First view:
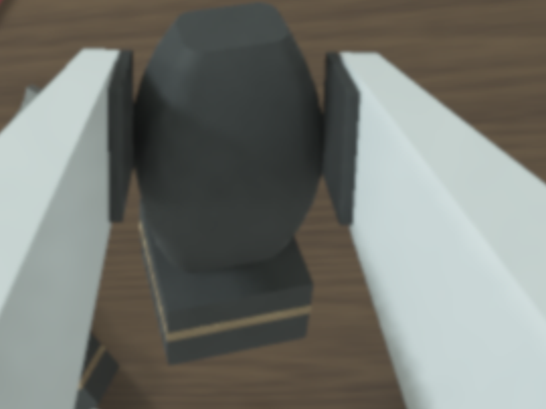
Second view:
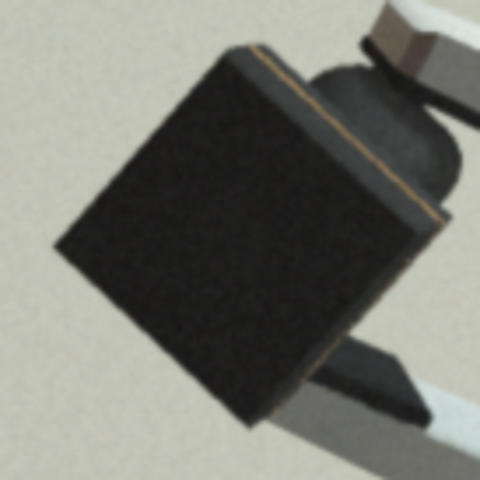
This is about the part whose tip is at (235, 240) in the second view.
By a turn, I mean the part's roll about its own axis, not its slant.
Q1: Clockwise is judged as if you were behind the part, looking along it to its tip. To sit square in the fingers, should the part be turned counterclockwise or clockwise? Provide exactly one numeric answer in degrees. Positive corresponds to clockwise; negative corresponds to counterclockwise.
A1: 14
